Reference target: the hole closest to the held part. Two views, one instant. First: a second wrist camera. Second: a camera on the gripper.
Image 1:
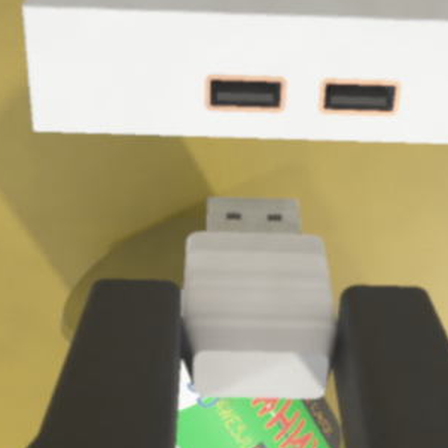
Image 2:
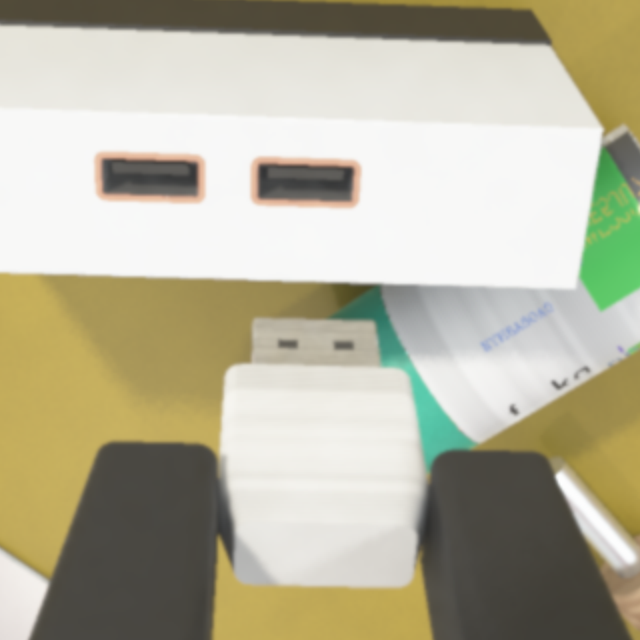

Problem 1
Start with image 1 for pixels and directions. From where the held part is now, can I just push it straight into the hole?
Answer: Yes. It's lined up and straight, so push it straight in.
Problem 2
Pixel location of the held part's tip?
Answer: (252, 212)
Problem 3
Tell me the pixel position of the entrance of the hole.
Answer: (245, 93)
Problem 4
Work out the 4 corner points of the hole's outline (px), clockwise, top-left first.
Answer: (209, 79), (282, 81), (280, 108), (209, 106)
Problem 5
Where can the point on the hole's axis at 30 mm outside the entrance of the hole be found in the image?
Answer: (249, 168)
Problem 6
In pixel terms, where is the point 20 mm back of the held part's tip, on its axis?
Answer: (256, 290)
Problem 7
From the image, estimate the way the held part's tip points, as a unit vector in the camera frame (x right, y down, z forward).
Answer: [-0.02, -0.56, 0.83]
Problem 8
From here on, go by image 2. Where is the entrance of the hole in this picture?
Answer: (305, 182)
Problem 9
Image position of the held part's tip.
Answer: (313, 339)
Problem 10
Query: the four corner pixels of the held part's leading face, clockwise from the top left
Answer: (253, 316), (375, 320), (372, 361), (252, 357)
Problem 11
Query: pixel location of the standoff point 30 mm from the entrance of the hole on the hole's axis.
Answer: (311, 280)
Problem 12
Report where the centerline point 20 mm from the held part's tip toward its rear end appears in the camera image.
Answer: (319, 442)
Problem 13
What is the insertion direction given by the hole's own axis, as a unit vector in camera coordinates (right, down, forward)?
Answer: [-0.02, -0.56, 0.83]
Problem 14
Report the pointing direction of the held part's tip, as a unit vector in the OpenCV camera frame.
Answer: [-0.02, -0.56, 0.83]
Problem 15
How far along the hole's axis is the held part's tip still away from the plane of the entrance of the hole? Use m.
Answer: 0.0441 m
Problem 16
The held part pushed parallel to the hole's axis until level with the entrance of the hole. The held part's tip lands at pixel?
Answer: (305, 182)
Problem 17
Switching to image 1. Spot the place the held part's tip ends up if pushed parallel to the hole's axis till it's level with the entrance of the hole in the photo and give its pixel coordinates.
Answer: (245, 93)
